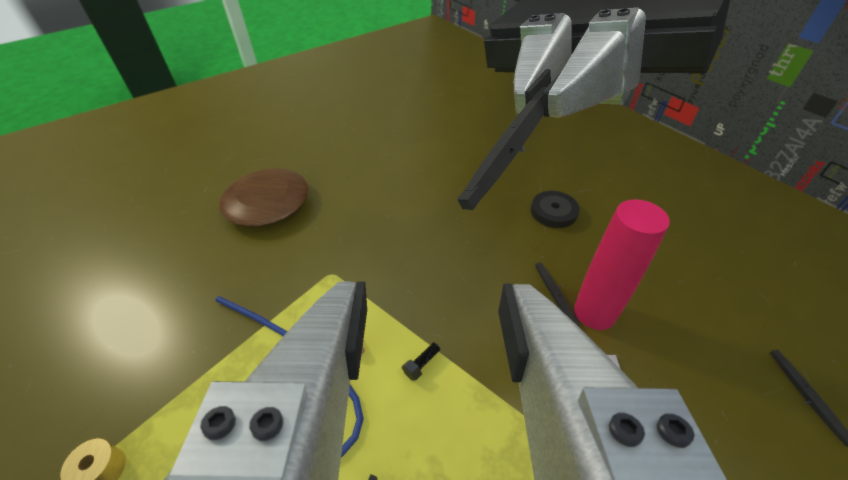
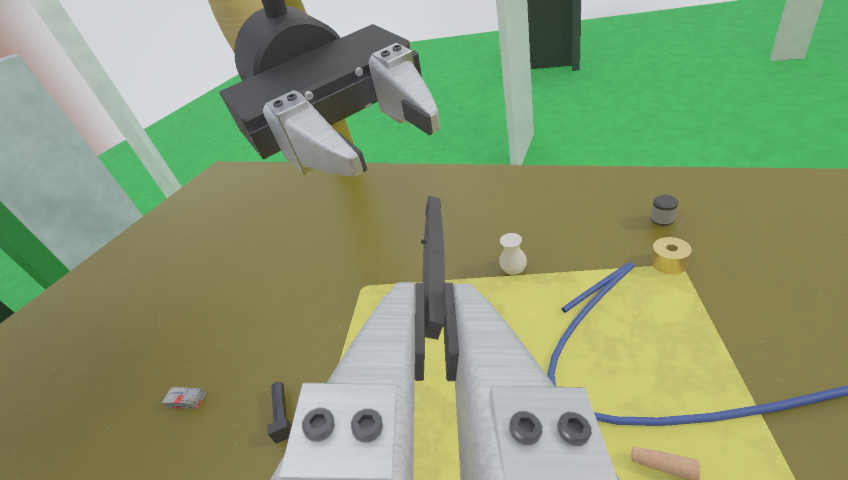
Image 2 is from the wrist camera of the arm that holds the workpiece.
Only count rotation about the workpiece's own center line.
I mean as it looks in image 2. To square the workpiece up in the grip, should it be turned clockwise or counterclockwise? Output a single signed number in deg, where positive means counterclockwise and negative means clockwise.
+13
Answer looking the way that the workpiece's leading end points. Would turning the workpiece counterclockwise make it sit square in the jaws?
Yes
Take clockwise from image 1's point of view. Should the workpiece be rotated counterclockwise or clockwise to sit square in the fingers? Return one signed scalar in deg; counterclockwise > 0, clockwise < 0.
-13
